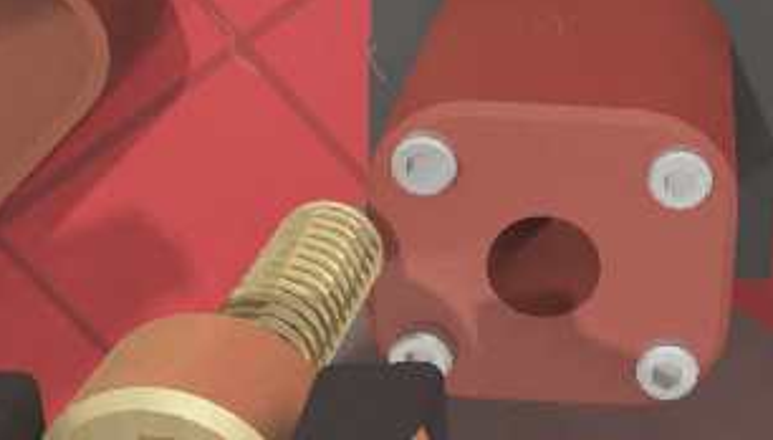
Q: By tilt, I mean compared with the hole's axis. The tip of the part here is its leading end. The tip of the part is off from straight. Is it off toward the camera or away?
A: toward
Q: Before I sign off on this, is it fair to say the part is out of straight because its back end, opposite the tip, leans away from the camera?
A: Yes
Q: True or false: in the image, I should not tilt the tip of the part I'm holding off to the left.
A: False
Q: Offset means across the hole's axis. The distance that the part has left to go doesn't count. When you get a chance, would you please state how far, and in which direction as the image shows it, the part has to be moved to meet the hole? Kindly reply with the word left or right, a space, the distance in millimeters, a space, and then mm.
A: right 18.6 mm
